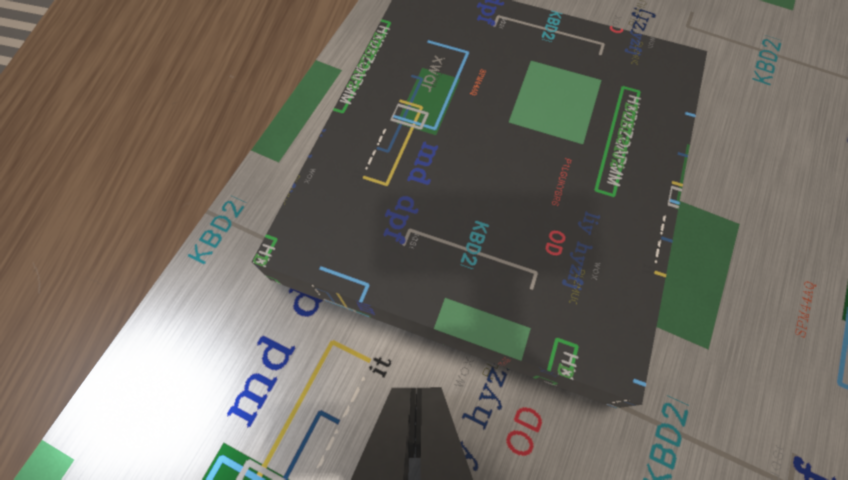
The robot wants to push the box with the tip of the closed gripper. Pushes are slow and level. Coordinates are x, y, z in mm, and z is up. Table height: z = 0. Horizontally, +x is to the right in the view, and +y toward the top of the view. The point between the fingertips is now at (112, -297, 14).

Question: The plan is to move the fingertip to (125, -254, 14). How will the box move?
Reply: It slides along with almost no turn.

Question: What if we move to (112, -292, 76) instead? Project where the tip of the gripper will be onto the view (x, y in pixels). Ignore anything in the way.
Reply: (411, 344)

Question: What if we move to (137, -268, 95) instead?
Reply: (537, 204)
